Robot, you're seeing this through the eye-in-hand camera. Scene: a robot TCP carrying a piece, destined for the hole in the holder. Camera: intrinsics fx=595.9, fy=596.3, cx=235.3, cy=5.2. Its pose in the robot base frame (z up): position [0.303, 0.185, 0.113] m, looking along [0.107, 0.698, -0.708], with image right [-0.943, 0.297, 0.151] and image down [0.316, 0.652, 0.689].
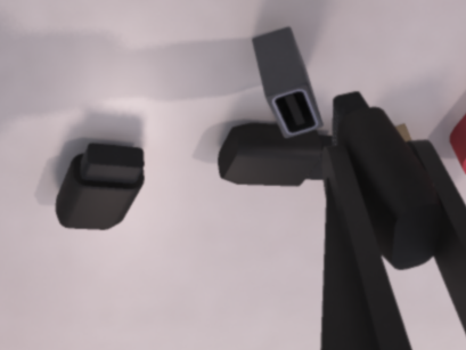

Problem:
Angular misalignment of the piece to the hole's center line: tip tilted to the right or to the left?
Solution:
Left
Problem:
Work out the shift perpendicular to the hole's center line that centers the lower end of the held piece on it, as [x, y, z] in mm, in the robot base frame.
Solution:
[12.2, -2.3, 0.0]
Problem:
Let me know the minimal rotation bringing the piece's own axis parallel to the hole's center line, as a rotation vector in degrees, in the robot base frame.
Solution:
[-11, 9, 0]
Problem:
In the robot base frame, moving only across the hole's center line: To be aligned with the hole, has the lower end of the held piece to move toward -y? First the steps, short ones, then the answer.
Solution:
Move to the right ≈ -12.2 mm, along [-1.00, 0.04, 0.00]
Move away from the viewer ≈ -1.8 mm, along [0.04, 1.00, 0.00]
y: -12.2 × 0.04 + -1.8 × 1.0 = -2.3 mm
Answer: Yes
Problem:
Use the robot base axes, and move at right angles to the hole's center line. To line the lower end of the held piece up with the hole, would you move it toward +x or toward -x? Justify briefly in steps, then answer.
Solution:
Move to the right ≈ -12.2 mm, along [-1.00, 0.04, 0.00]
Move away from the viewer ≈ -1.8 mm, along [0.04, 1.00, 0.00]
x: -12.2 × -1.0 + -1.8 × 0.04 = 12.1 mm
Answer: +x
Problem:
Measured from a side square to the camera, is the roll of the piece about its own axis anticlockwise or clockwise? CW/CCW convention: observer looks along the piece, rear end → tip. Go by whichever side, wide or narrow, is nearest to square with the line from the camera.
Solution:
Clockwise
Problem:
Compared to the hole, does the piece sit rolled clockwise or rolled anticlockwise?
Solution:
Clockwise
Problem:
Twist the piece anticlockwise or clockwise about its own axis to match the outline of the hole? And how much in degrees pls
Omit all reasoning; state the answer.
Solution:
16° anticlockwise
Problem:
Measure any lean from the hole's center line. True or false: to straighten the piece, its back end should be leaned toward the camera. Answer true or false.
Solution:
false
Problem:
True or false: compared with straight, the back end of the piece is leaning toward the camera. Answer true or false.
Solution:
true
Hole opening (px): [295, 112]
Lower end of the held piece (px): [345, 119]
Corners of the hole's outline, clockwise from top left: [273, 98], [302, 89], [316, 125], [289, 134]
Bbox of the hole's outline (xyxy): [273, 89, 316, 134]
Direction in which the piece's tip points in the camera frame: [-0.23, -0.49, 0.84]
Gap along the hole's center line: 5.0 mm
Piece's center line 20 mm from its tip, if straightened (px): [369, 187]
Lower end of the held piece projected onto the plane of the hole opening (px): [340, 103]
